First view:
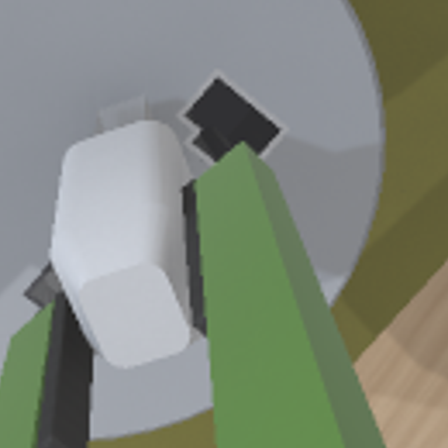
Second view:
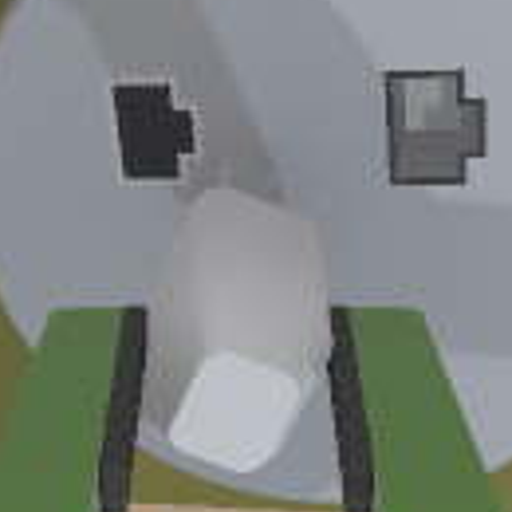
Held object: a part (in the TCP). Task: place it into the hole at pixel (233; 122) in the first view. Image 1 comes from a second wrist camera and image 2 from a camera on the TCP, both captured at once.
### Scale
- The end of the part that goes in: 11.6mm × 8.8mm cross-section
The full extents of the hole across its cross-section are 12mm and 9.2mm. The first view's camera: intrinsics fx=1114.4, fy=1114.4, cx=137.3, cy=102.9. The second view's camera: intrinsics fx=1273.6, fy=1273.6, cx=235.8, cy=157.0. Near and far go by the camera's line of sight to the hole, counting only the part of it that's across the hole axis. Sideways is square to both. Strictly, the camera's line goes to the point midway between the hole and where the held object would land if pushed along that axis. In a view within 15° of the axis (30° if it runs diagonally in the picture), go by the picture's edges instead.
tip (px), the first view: (135, 139)

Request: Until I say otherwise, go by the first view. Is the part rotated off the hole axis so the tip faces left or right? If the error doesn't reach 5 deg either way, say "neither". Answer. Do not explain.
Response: right

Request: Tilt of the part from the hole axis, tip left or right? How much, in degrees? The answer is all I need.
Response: right, 7 deg

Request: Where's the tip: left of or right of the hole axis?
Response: left

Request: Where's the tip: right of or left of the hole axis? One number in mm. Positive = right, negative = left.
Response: -13.5
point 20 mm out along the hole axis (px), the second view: (97, 204)
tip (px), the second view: (234, 208)
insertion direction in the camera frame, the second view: [0.19, -0.39, 0.90]
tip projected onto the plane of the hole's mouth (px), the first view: (134, 137)

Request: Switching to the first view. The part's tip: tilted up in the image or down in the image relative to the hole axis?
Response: up
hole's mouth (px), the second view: (146, 132)
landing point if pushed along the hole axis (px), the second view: (236, 204)

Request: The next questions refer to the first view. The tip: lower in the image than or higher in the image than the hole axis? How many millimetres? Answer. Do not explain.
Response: lower, 1.5 mm

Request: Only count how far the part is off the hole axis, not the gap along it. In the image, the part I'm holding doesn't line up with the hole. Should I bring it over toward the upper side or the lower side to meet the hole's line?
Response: upper
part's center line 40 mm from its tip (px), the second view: (233, 398)
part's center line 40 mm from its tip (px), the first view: (135, 303)

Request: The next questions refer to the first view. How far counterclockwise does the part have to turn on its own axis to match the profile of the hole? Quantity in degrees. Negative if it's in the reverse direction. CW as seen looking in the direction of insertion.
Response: 29

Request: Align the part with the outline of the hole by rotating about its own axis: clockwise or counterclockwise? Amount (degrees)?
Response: counterclockwise, 29 deg

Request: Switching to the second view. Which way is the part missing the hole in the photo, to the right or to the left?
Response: It's missing it to the right.

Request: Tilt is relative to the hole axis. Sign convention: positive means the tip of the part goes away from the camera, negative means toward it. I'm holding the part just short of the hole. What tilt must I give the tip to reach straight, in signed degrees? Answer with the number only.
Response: -6

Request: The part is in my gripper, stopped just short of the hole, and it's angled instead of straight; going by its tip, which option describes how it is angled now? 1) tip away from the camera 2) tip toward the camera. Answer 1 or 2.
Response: 1
